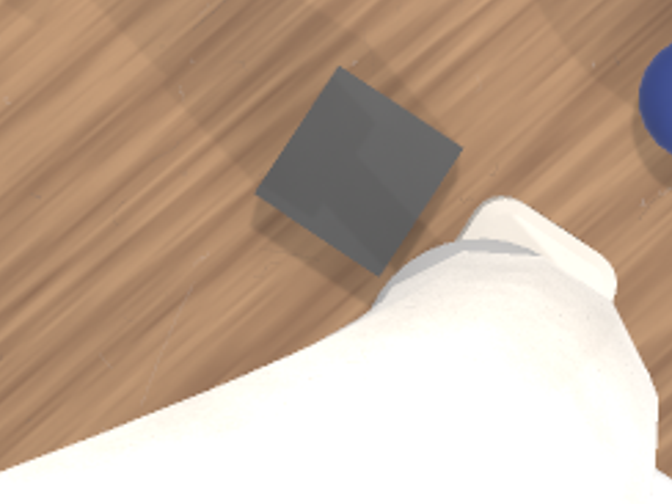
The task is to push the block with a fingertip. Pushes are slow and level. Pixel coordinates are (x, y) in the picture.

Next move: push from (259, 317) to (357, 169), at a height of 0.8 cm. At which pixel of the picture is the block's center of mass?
(359, 169)

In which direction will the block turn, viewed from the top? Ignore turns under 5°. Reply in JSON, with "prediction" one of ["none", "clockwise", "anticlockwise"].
{"prediction": "none"}
